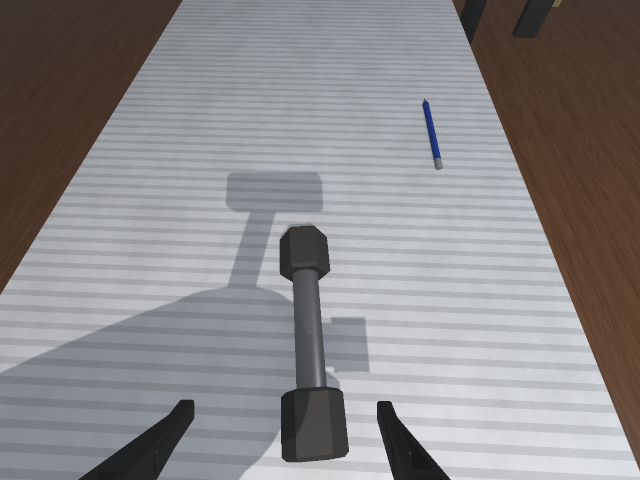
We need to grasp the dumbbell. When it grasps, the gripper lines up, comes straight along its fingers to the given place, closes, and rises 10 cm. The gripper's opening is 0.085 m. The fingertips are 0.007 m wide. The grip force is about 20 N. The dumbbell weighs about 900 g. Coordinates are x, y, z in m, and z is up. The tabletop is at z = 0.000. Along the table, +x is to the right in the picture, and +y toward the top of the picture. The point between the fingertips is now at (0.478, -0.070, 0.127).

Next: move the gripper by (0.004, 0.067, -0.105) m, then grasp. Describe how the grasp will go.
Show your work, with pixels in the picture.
Open fingertips: (257, 330) and (356, 331)
Their height above the table: 0.022 m
Way in: clear.
The fingers overlap it by 0.015 m from their tips.
Width at the pads: 0.023 m
Once gripped, the pads press on it about 5° from head-on.
Weight: about 900 g
Center of mass: (308, 327)
The pads can hold that.
Answer: It's held firmly, and lifts cleanly.

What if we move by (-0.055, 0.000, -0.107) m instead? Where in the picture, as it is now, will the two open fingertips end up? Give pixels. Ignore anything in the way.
(170, 420) and (282, 421)

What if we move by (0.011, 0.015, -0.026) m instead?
(235, 382) and (386, 383)

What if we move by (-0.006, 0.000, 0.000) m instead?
(181, 409) and (363, 410)

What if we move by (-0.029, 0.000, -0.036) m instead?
(165, 414) and (315, 415)

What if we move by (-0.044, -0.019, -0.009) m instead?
(98, 458) and (282, 460)

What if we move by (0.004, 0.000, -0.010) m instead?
(209, 410) and (381, 412)

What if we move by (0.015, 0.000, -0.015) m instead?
(233, 411) and (402, 412)

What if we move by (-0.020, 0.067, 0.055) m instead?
(138, 223) and (334, 224)
